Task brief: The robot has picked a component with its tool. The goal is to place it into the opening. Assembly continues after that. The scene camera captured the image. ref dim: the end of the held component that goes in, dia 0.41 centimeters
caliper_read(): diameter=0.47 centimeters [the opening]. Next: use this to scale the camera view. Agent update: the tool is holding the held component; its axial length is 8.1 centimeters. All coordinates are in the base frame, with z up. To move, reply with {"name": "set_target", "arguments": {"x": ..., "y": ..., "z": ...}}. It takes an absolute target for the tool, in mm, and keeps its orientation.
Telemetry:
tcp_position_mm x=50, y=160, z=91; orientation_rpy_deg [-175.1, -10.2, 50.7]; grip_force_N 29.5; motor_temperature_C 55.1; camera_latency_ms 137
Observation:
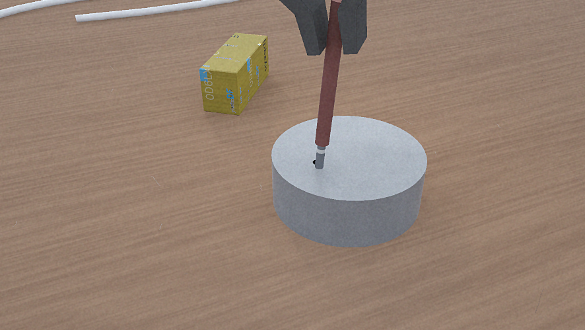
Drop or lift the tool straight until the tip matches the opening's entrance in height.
{"name": "set_target", "arguments": {"x": 50, "y": 160, "z": 91}}
